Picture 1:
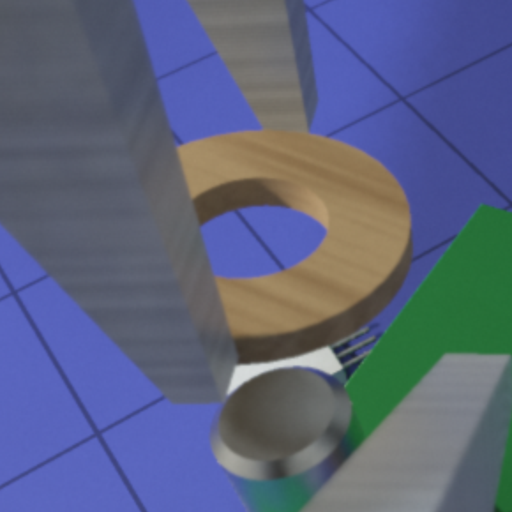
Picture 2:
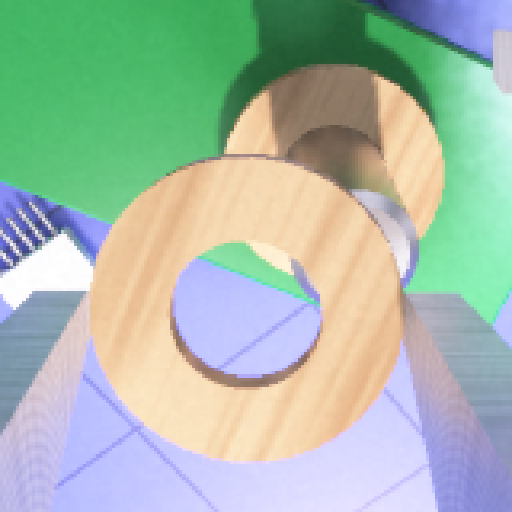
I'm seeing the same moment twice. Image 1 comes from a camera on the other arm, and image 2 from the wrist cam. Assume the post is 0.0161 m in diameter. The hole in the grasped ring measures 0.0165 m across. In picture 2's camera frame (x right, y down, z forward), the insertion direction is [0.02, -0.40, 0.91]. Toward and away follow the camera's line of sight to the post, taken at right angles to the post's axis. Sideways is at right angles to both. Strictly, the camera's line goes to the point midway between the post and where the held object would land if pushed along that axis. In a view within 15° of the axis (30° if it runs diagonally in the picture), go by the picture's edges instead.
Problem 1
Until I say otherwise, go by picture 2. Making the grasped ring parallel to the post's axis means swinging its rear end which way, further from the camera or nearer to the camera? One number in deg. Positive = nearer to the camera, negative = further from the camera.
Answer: -8

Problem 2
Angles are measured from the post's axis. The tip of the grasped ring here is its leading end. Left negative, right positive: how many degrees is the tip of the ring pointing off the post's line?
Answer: 3°

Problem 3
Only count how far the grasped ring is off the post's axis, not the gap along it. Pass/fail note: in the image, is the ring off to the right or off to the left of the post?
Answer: Off to the left

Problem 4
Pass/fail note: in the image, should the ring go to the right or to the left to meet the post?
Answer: To the right

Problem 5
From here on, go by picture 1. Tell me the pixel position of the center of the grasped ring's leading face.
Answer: (257, 254)

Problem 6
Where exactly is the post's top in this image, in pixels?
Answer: (276, 413)

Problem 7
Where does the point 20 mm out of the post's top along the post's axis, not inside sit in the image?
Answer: (217, 292)

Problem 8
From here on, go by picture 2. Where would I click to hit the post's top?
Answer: (356, 256)

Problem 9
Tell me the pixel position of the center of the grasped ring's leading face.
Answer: (247, 306)

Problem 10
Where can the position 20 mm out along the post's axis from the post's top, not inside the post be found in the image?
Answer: (374, 324)

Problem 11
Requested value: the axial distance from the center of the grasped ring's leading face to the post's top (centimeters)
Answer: 1.2 cm

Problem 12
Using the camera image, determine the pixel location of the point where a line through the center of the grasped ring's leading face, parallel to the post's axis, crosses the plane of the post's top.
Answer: (248, 267)

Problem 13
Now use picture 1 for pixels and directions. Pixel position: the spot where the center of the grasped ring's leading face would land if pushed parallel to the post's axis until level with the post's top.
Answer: (288, 324)

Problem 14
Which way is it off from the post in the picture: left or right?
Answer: Right
